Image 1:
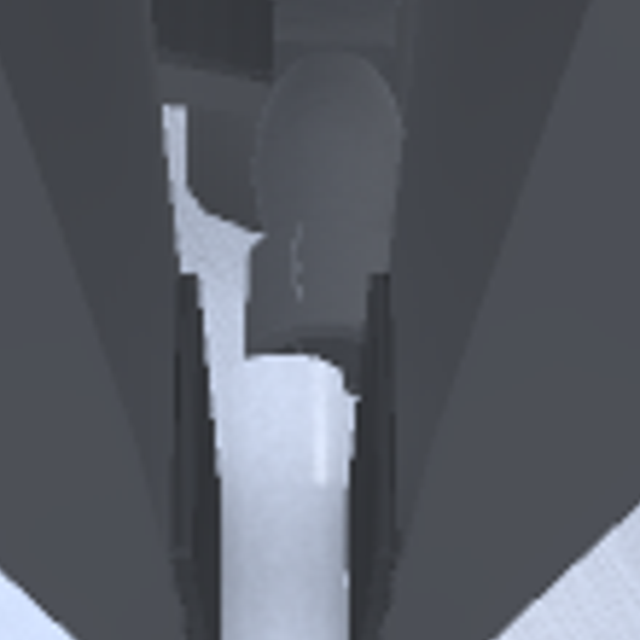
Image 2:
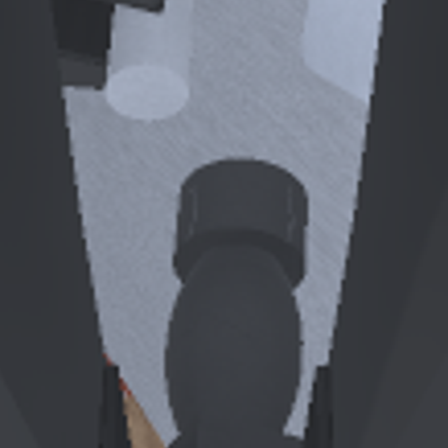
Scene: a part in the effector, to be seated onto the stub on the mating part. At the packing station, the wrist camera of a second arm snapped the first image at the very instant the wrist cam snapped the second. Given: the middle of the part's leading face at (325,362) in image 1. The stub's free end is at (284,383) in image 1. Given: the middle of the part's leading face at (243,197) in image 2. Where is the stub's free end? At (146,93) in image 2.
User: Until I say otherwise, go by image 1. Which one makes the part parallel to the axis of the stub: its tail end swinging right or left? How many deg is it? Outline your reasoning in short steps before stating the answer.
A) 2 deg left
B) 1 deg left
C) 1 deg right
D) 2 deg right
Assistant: Leading end at (325,362)
30 mm back along its center line: (332,94)
If it were straight, that would be at (321,101)
The difference has a component of 10.9 px right
At about 10.99 px/mm, that's 10.9 / 10.99 = 1.0 mm
Its tail end leans asin(1.0 / 30) = 2° that way, so its leading end points left
=> A

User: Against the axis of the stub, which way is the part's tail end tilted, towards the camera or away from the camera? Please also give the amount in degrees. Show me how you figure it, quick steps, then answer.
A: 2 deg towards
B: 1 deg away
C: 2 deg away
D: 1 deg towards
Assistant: Leading end at (325,362)
30 mm back along its center line: (332,94)
If it were straight, that would be at (321,101)
The difference has a component of 6.4 px towards the camera
At about 6.69 px/mm, that's 6.4 / 6.69 = 1.0 mm
Its tail end leans asin(1.0 / 30) = 2° that way, so its leading end points away from the camera
=> A

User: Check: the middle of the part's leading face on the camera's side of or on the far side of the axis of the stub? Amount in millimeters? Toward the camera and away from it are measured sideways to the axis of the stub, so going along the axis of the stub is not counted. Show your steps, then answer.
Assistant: Image 1: leading end at (325,362), stub at (284,383)
Image 2: leading end at (243,197), stub at (146,93)
Let g be the gap along the axis, d the offset away from image 1's camera, and s the offset to the right in image 1
s ≈ 3.2 mm
In image 1 it looks 1.8 mm out along the axis: 0.87 g - 0.5 d + 0.01 s = 1.8
In image 2 it looks 11.1 mm across the axis (right is positive): 0.96 d - 0.29 s = 11.1
Solving: g = 9.2 mm, d = 12.5 mm
=> Far side, 12.5 mm
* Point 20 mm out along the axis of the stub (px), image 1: (284,175)
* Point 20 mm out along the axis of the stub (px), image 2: (137,222)
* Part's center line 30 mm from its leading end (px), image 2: (229,426)
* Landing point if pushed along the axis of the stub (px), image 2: (243,141)
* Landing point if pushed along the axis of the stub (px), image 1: (326,458)
